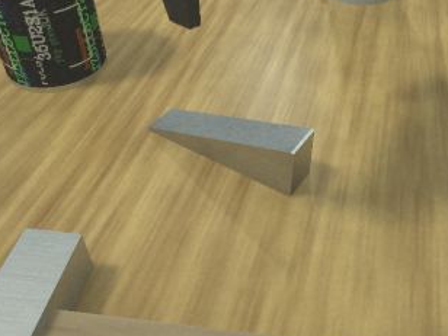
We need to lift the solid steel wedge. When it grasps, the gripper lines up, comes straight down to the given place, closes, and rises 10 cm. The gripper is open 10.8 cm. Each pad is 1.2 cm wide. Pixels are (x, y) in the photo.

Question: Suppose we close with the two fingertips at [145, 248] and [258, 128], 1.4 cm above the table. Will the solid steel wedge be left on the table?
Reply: No.
